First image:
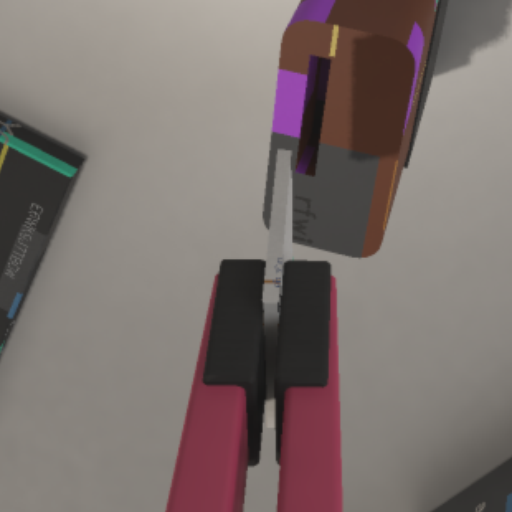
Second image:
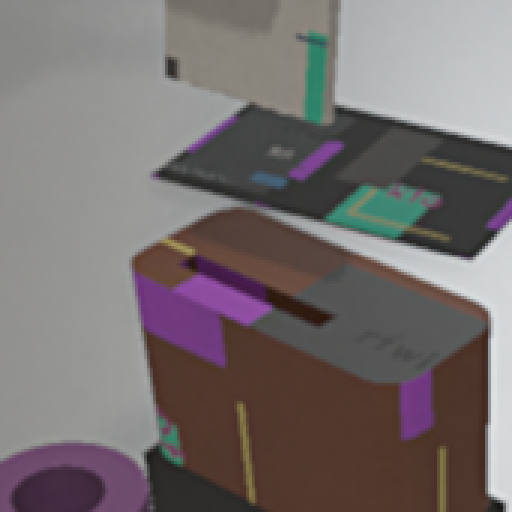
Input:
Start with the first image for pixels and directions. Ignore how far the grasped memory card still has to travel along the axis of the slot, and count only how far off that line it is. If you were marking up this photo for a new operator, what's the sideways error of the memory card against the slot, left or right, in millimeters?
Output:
Right, 1.9 mm
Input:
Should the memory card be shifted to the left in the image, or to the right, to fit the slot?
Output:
It should be shifted to the left.
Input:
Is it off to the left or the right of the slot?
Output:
right
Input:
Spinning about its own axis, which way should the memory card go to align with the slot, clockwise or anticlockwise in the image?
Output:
It should go clockwise.
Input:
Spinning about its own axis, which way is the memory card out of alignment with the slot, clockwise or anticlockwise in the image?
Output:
It's out anticlockwise.
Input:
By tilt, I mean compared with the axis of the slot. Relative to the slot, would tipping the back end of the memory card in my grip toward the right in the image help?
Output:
No
